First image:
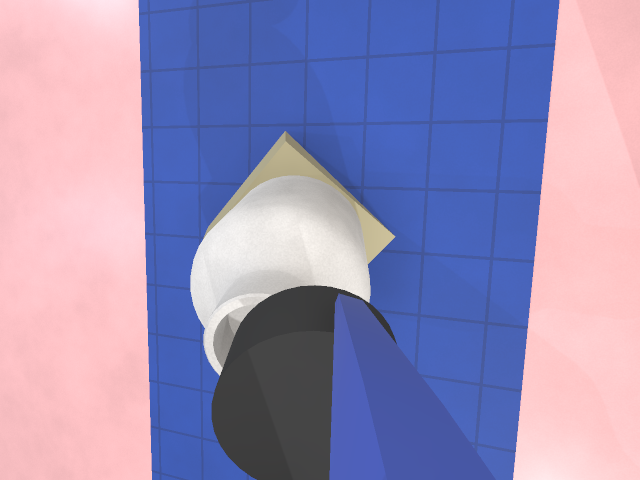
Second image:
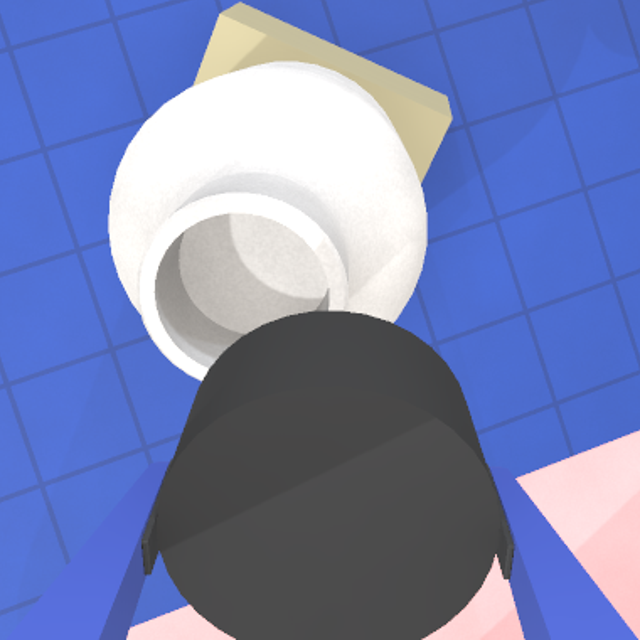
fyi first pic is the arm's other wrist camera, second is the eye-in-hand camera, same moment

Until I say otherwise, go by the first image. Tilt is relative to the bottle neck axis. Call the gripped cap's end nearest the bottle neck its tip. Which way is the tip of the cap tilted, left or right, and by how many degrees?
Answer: Left, 3 degrees
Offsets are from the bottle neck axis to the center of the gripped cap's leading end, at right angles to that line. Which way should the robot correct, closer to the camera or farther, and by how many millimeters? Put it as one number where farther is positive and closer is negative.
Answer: +16 mm
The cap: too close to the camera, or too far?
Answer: Too close
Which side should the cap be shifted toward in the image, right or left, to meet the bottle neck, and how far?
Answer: Left, 17 mm
